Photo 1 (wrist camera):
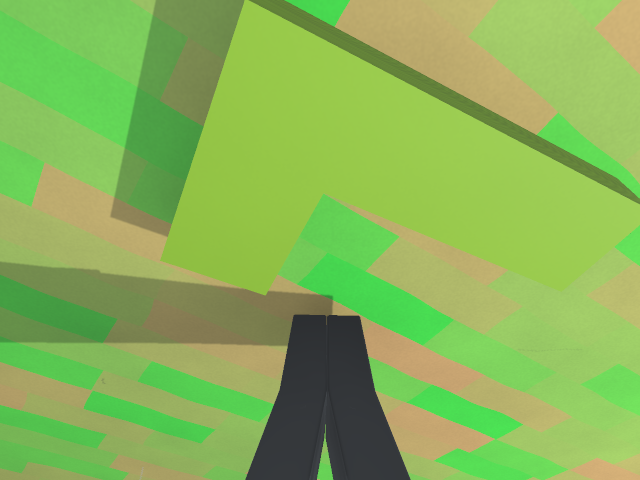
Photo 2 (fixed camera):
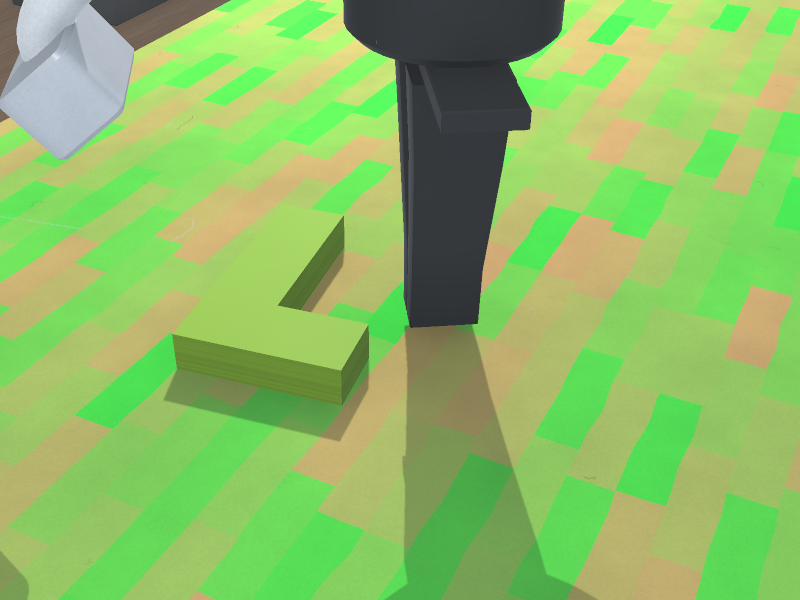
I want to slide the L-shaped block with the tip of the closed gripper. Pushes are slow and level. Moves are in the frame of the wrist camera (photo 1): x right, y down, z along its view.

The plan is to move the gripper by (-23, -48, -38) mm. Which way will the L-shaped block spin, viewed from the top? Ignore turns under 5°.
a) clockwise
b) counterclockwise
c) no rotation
a

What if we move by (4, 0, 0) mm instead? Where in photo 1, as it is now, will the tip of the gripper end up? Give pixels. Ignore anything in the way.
(338, 341)
